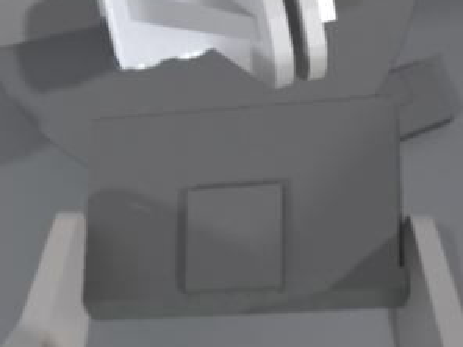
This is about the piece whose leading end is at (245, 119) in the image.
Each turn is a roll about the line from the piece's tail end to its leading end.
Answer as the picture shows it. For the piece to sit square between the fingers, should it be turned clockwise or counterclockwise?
clockwise

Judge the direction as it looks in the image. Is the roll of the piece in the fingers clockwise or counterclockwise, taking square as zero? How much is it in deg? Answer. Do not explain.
counterclockwise, 12 deg

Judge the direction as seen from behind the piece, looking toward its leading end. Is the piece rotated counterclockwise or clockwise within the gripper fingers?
counterclockwise

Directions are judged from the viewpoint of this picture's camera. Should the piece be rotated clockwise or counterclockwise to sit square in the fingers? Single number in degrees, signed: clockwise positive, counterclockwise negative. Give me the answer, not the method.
12
